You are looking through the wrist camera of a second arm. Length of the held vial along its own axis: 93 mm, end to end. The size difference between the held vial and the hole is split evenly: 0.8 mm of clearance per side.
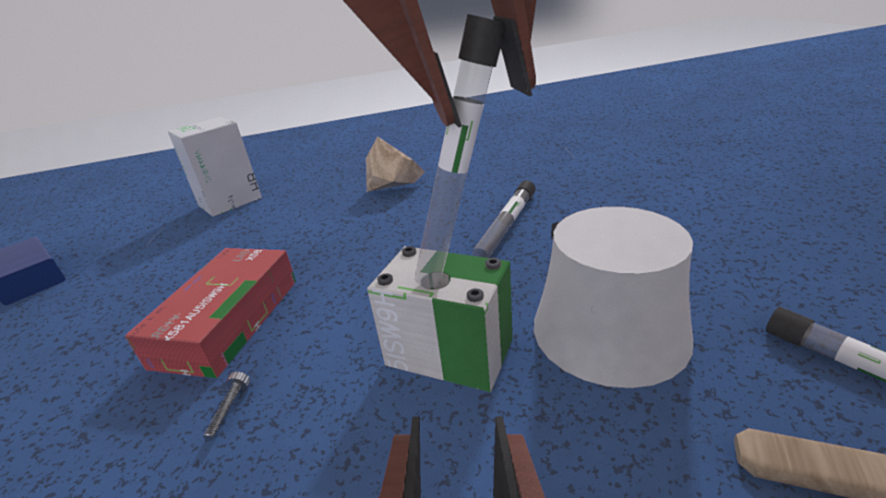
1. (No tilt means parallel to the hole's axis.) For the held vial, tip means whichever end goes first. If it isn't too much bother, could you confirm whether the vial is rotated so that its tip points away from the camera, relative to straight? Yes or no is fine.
No
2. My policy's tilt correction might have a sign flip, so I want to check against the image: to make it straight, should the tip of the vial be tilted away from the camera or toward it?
The tip should be tilted away from the camera.
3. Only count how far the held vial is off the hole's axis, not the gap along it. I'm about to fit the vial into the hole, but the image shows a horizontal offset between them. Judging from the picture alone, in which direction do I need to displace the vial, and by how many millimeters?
Right, 3.4 mm.
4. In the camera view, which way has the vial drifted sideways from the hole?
To the left
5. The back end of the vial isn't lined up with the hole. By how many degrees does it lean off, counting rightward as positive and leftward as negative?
+18°
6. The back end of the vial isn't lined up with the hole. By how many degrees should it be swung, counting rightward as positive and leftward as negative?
-18°
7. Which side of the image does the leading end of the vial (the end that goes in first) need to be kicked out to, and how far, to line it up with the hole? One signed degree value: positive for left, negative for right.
-18°
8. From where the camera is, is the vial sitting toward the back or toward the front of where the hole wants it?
front
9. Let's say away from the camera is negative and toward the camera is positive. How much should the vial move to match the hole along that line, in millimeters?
-2.9 mm
